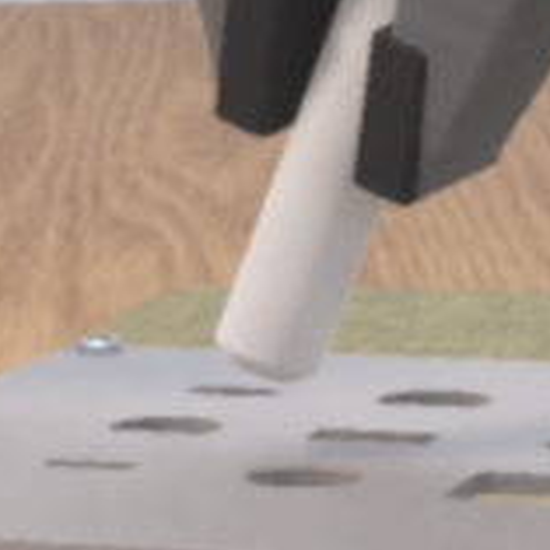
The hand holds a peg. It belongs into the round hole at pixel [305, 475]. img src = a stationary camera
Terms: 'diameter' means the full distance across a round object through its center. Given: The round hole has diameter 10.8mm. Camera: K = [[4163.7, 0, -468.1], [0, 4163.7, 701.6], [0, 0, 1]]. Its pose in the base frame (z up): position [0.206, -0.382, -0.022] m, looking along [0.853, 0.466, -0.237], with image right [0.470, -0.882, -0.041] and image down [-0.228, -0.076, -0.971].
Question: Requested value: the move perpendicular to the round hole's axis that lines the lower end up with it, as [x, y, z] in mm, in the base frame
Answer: [-8.6, -7.0, 0.0]
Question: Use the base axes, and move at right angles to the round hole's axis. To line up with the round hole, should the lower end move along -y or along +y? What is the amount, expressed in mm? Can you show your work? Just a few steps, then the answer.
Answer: Move right ≈ 4.0 mm, along [0.31, -0.95, 0.00]
Move farther from the camera ≈ -10.3 mm, along [0.95, 0.31, 0.00]
y: 4.0 × -0.95 + -10.3 × 0.31 = -7.0 mm
Answer: 7.0 mm -y
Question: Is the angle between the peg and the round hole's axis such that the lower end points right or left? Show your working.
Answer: Lower end at (262, 368)
20 mm back along its center line: (336, 172)
If it were straight, that would be at (262, 158)
The difference has a component of 74.4 px right
At about 10.83 px/mm, that's 74.4 / 10.83 = 6.9 mm
Its top leans asin(6.9 / 20) = 20° that way, so its lower end points left
Answer: Left
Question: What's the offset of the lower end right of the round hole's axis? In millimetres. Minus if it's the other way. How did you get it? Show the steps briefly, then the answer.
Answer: Lower end at (262, 368), round hole at (305, 475)
Gap along the axis ≈ 8.4 mm
Pushed straight in, it lands at (261, 455)
Its miss has a component of 43.2 px left
Scale that way ≈ 10.76 px/mm
Offset = 43.2 / 10.76 = 4.0 mm
Answer: -4.0
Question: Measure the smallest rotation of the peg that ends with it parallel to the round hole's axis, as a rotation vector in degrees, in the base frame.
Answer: [-20, -2, 0]
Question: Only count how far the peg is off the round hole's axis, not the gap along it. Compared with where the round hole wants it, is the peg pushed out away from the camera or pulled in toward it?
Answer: Pushed out
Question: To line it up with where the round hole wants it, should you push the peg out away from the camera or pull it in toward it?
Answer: Pull in
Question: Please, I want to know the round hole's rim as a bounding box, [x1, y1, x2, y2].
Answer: [246, 465, 363, 486]
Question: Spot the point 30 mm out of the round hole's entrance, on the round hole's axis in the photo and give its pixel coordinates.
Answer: (306, 153)
